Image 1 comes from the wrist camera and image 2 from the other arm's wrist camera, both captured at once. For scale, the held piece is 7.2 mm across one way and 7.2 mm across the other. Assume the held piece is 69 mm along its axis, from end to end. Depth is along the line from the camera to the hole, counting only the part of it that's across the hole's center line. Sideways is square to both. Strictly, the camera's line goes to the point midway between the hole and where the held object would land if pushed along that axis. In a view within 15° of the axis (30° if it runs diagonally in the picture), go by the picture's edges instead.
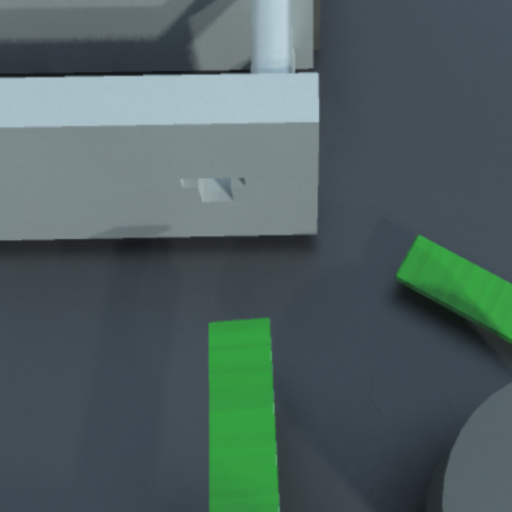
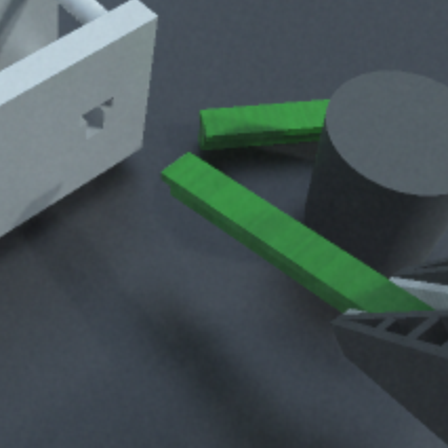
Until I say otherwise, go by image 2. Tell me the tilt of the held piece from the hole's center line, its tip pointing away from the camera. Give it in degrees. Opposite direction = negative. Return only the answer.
+8
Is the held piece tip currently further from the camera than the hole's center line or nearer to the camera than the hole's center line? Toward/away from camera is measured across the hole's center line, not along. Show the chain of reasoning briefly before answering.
Image 2: tip at [174, 175], hole at [95, 120]
Image 1: tip at [241, 330], hole at [215, 190]
Let g be the gap along the axis, d the offset away from image 2's camera, and s the offset downward in image 2
s ≈ -2.8 mm
In image 2 it looks 17.2 mm out along the axis: 0.88 g + 0.48 d = 17.2
In image 1 it looks 3.7 mm across the axis (right is positive): 0.6 d - 0.8 s = 3.7
Solving: g = 18.2 mm, d = 2.4 mm
Final answer: further
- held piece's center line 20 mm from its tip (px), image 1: [246, 505]
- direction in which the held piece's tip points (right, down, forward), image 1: [-0.08, -0.79, 0.61]
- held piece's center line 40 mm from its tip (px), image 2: [359, 299]
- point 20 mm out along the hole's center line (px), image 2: [166, 189]
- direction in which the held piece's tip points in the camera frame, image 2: [-0.63, -0.42, 0.65]
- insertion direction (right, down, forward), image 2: [-0.60, -0.59, 0.54]
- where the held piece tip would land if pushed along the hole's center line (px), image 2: [110, 114]
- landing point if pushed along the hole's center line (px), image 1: [243, 191]
